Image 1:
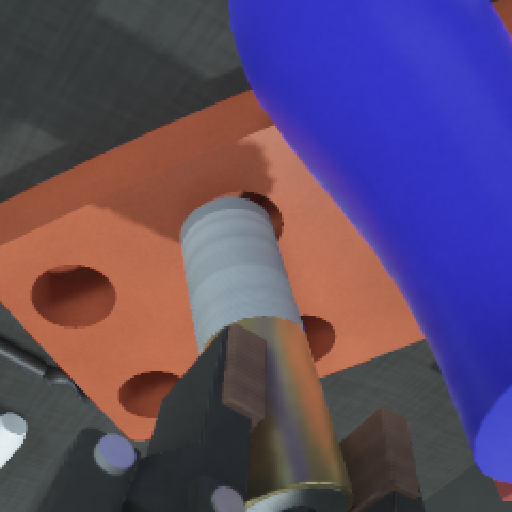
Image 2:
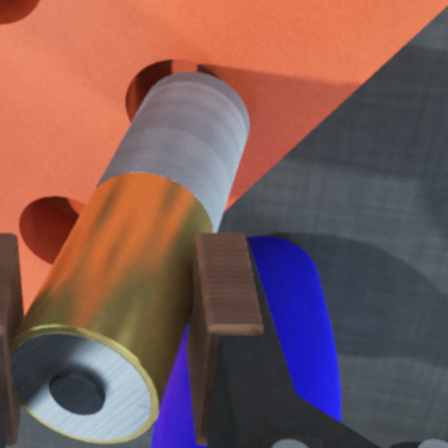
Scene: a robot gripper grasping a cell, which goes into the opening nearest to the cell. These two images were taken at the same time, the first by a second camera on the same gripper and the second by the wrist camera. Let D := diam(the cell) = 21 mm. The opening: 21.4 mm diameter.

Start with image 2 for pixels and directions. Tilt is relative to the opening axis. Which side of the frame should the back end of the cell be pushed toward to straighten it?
Right
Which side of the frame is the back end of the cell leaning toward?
Left
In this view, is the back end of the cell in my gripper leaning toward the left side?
Yes
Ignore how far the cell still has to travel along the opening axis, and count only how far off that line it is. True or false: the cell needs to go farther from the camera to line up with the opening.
True
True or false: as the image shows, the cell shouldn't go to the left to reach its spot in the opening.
False
